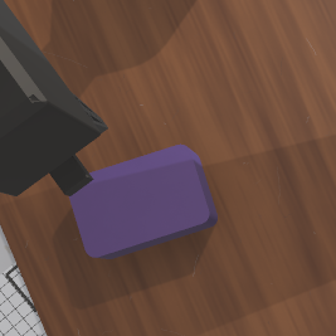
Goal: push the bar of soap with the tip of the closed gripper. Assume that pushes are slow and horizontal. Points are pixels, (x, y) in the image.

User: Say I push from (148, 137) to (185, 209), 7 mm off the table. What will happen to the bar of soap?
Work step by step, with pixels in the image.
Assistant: In the image, it goes mostly down.
The center of mass is at (144, 203).
The push's line passes right of the center of mass.
Pushing down, right of the center of mass, turns it clockwise.
Answer: It slides, and turns clockwise by about 45° (seen from above).
